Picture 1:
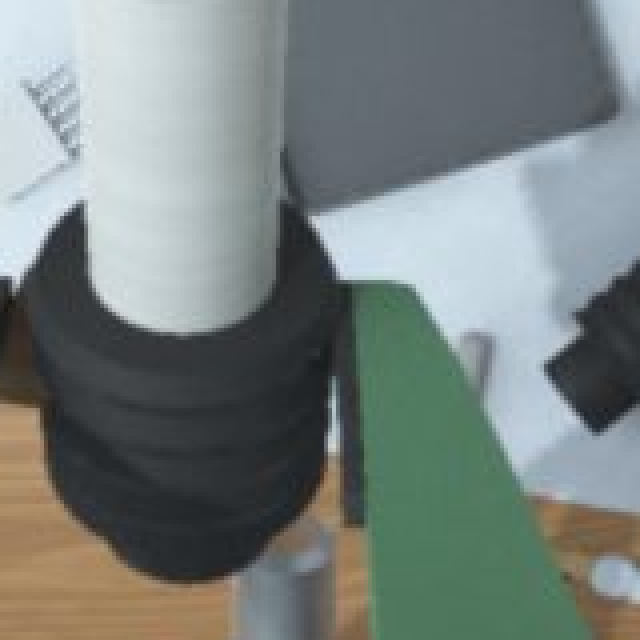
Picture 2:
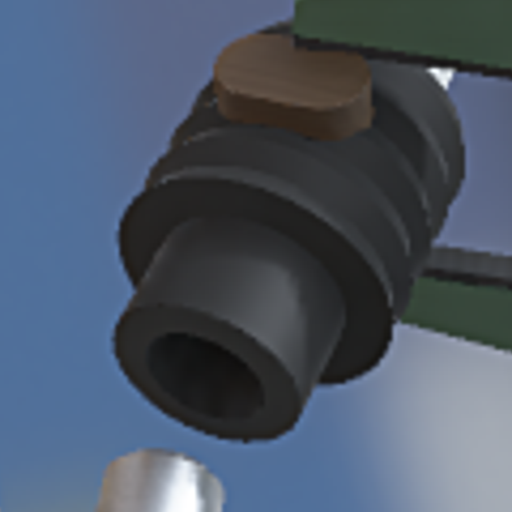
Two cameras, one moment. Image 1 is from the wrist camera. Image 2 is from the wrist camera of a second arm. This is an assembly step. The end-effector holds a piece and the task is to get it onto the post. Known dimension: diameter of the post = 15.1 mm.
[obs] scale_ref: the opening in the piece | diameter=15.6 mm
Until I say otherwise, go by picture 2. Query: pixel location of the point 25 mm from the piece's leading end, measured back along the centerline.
x=281, y=233
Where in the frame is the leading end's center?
x=204, y=377
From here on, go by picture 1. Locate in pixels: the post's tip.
x=284, y=530
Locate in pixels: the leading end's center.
x=187, y=513
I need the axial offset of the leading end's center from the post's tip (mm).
6.1
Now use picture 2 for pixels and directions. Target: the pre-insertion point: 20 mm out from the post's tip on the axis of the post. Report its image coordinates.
x=194, y=342
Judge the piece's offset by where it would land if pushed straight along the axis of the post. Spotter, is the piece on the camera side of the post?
Yes
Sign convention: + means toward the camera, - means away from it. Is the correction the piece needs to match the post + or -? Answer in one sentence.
The correction is -.
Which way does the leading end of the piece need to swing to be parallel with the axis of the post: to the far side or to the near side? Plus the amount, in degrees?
0°
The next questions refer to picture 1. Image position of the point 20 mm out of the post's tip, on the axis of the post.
x=283, y=418
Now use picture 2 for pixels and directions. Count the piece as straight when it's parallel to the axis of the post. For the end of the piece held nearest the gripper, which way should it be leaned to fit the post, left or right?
left
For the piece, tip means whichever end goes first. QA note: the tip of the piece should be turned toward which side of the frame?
Right
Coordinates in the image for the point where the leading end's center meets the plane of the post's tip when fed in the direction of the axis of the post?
x=195, y=420
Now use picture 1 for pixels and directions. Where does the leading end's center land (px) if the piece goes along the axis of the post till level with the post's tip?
x=189, y=546
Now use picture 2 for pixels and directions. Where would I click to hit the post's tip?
x=167, y=472
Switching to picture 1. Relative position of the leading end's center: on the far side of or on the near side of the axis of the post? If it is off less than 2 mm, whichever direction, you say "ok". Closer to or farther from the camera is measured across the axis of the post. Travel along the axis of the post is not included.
Near side
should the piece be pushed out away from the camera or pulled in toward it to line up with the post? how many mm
pushed out away from the camera, 3.1 mm
